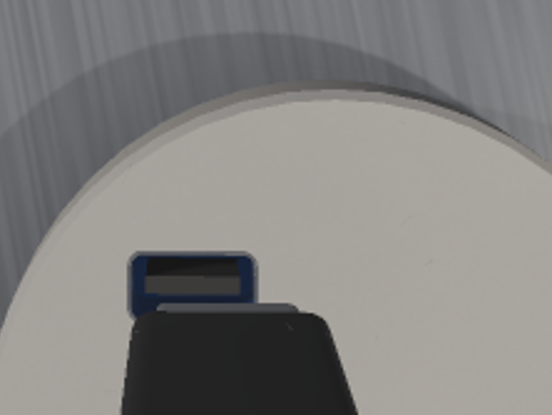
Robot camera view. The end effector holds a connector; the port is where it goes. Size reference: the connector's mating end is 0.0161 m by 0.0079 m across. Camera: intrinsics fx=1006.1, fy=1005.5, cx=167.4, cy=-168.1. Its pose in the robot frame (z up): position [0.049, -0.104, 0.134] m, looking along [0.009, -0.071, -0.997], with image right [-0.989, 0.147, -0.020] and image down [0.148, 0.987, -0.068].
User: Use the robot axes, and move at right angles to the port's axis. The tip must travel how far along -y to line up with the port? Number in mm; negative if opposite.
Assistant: -3.3

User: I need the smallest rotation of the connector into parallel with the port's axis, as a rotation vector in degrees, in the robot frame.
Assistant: [0, 0, 0]

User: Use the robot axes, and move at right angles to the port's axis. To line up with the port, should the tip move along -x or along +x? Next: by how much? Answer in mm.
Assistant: 4.3 mm +x

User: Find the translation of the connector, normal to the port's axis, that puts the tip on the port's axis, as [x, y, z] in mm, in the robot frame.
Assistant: [4.3, 3.3, 0.0]

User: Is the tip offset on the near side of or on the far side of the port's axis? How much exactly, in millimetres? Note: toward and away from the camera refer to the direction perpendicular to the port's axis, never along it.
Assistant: 3.7 mm to the near side

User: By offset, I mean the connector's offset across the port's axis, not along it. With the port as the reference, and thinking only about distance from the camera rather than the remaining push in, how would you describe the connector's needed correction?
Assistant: Further from the camera

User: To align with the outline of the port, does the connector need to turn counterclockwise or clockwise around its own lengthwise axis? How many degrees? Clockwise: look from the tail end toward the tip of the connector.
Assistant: 0 deg

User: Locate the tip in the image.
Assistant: (227, 338)

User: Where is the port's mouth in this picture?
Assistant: (192, 287)

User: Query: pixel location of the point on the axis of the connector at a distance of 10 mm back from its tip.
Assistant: (231, 381)

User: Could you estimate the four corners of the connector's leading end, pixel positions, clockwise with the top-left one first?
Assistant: (155, 301), (299, 302), (300, 376), (155, 374)

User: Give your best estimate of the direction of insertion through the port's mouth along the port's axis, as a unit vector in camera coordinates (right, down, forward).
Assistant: [0.02, 0.07, 1.00]

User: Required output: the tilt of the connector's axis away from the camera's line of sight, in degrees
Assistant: 23

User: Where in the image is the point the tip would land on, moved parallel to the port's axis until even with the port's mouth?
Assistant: (220, 258)

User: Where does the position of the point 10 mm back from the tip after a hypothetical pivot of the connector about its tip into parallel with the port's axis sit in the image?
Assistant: (231, 381)
